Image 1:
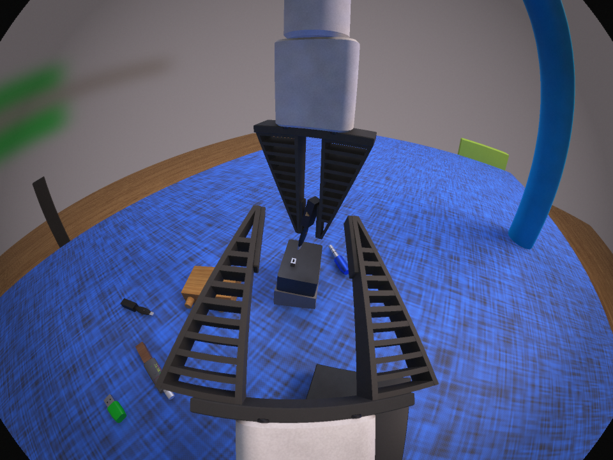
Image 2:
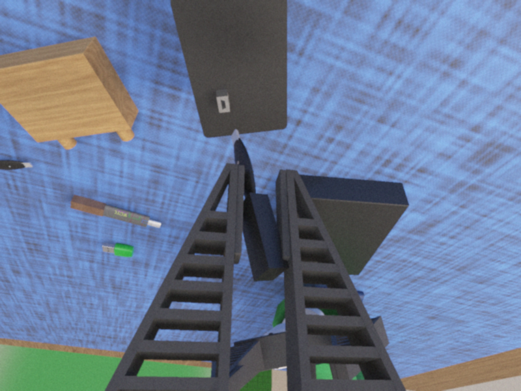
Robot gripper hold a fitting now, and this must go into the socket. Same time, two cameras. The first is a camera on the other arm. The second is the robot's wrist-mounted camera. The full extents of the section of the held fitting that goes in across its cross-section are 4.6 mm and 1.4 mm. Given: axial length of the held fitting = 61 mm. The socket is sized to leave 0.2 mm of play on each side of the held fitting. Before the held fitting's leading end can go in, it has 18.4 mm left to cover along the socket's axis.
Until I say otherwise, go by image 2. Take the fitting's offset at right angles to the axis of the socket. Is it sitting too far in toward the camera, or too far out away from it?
Too far out away from it

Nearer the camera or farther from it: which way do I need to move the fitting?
Nearer the camera.
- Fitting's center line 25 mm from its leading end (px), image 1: (304,231)
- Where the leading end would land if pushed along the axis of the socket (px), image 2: (232,105)
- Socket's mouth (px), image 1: (293,260)
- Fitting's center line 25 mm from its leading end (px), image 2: (247,182)
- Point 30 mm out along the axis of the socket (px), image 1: (296,238)

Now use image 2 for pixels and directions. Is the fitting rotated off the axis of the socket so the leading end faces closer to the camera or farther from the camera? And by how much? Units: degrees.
6.6° closer

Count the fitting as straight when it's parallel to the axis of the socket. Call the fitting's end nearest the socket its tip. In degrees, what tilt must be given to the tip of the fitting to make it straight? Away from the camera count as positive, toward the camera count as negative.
+6.6°
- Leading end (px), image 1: (299,248)
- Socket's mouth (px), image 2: (223,104)
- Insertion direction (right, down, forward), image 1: [-0.14, 0.82, 0.56]
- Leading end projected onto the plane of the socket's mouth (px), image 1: (297,262)

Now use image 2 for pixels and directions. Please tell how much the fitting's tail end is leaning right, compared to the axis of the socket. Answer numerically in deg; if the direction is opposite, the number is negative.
7.6

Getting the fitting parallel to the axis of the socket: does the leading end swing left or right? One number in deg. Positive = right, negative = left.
7.6

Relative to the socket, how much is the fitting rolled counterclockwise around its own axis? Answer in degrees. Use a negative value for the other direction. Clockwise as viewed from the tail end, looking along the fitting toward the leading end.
-30.5
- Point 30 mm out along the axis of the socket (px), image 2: (225,151)
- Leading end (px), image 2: (234,132)

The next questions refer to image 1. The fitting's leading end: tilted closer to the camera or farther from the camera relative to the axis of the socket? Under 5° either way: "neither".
Farther

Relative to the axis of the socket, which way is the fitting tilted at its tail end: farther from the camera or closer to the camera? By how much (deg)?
7.7° closer
